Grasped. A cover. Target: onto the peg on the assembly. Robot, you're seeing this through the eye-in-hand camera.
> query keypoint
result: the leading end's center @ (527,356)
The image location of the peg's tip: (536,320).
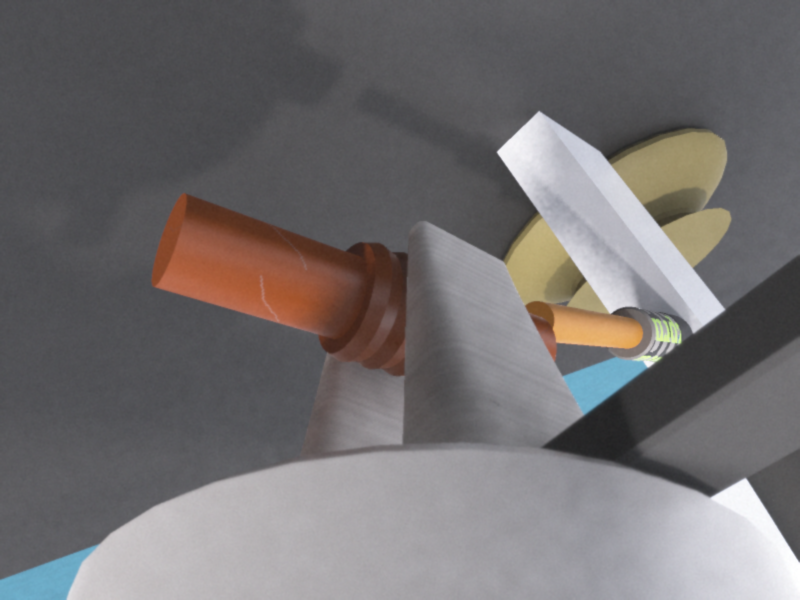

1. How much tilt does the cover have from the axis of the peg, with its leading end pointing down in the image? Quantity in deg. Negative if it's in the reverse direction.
+11
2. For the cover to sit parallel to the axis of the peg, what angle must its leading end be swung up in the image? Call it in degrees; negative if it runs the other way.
+11
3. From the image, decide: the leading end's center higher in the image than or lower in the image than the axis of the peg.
Lower
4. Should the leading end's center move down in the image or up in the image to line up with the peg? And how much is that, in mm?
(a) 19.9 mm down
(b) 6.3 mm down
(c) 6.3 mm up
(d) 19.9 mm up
c
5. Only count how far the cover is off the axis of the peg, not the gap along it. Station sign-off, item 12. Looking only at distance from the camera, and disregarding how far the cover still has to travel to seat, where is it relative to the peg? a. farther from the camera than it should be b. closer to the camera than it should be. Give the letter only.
b
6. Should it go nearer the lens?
No
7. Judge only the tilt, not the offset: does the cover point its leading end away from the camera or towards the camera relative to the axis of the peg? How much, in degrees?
22 degrees towards
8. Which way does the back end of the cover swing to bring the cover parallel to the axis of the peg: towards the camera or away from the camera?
Towards
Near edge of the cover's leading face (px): (557,357)
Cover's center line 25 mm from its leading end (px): (399,314)
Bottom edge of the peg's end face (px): (534,340)
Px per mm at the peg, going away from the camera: 5.0
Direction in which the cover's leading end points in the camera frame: [0.83, 0.28, 0.48]
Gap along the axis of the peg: 12.1 mm
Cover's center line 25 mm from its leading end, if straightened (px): (440,352)
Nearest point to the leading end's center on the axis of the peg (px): (503,316)
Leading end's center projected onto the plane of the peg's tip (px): (559,358)
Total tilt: 25 degrees
